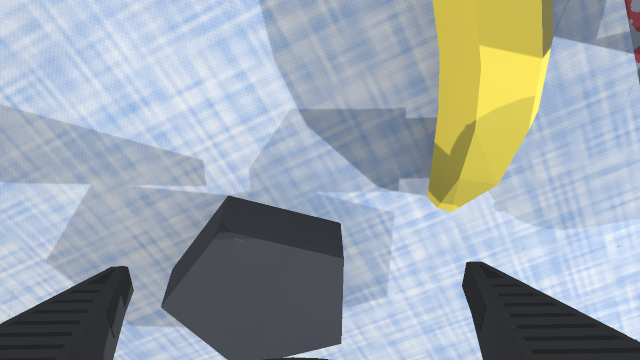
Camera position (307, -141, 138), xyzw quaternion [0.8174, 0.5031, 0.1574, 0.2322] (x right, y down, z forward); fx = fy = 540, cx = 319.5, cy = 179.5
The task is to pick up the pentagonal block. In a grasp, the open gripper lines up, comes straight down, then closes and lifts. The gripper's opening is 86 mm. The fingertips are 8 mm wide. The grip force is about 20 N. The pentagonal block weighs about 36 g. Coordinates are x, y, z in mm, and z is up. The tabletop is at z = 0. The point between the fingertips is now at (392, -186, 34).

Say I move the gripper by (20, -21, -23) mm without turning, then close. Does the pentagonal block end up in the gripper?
Yes.

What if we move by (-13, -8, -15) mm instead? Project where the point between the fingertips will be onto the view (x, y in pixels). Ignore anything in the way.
(251, 215)

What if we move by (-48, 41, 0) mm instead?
(370, 43)

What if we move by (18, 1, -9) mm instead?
(330, 294)

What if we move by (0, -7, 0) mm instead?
(274, 285)

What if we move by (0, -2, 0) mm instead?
(291, 279)
